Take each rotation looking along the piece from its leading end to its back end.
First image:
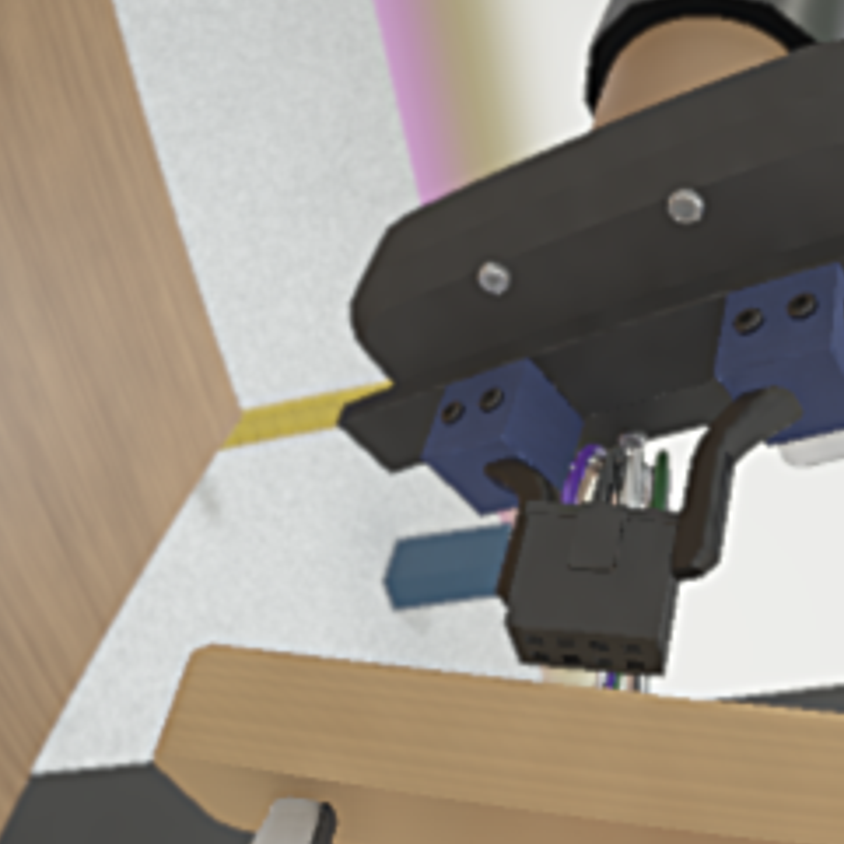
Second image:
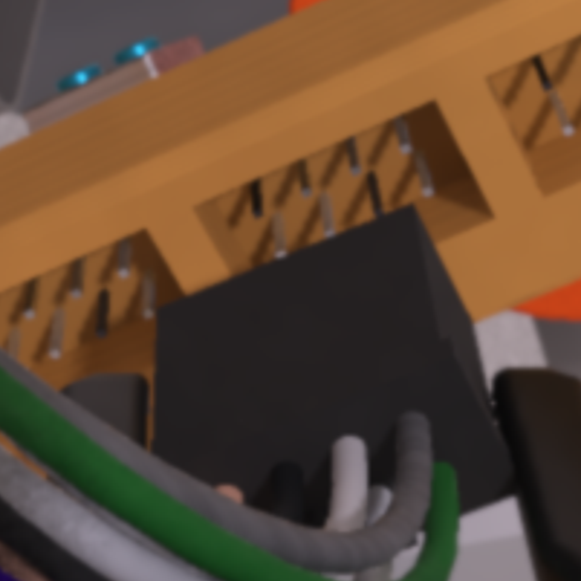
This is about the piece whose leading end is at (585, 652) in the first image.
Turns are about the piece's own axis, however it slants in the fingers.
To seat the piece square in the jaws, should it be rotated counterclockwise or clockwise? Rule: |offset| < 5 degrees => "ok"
counterclockwise
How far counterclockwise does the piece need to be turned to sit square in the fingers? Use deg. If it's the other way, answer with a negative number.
25
